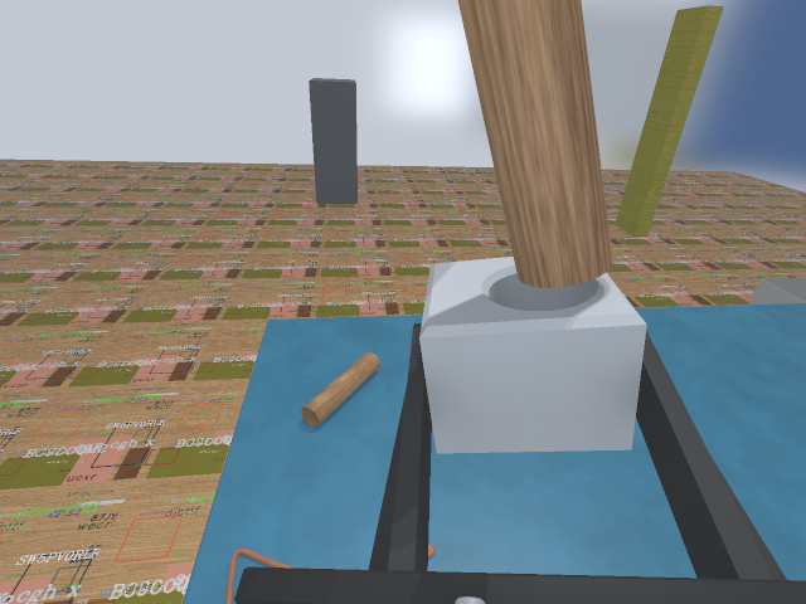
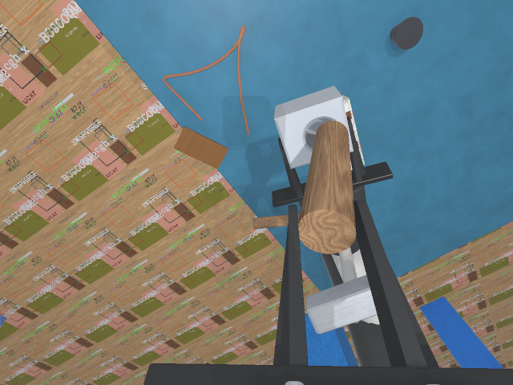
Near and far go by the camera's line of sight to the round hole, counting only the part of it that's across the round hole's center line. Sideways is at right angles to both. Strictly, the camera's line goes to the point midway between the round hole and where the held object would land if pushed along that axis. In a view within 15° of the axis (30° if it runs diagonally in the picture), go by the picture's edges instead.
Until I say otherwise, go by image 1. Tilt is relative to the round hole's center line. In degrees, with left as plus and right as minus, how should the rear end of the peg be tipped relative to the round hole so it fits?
-9°
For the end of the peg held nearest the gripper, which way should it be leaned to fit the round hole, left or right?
right
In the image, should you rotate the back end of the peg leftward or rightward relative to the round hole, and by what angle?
Rightward, 9°
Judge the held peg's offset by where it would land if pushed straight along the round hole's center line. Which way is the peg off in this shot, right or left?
It's off to the right.
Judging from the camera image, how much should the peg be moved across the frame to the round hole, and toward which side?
7 mm toward the left
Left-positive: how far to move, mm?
7 mm
